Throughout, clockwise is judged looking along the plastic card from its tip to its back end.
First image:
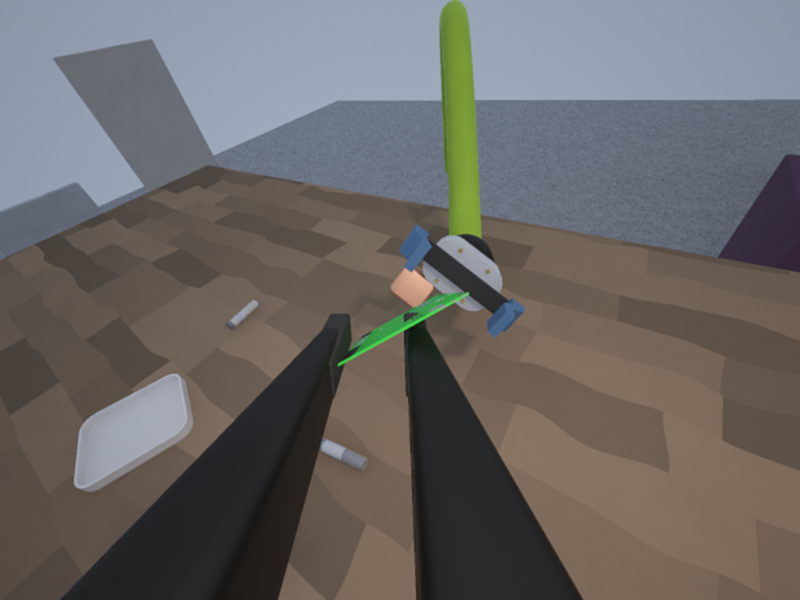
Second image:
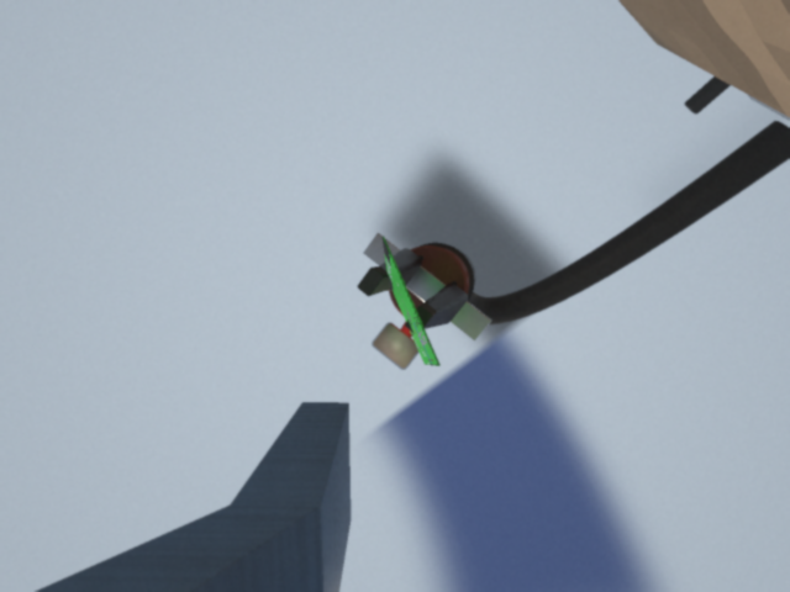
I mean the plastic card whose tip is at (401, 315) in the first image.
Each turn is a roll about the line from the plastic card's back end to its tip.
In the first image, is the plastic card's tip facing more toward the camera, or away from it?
away
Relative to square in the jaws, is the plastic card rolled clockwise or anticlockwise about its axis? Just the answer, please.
clockwise
